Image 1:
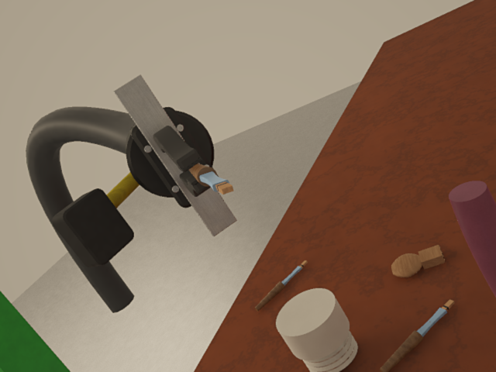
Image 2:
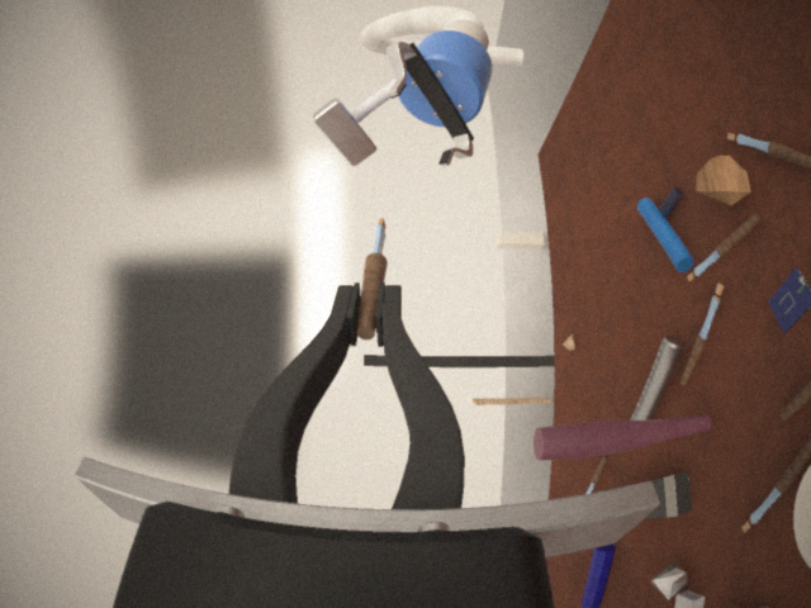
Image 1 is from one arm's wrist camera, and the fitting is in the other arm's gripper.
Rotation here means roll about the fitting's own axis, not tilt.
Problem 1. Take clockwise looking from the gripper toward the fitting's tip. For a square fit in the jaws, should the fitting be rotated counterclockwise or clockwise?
clockwise

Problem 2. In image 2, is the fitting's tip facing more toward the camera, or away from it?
away

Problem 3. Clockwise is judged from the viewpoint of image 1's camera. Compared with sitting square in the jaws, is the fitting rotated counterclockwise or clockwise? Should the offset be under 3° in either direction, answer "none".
clockwise

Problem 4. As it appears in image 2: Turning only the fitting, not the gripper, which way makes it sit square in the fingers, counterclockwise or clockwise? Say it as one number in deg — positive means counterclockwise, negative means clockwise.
-16
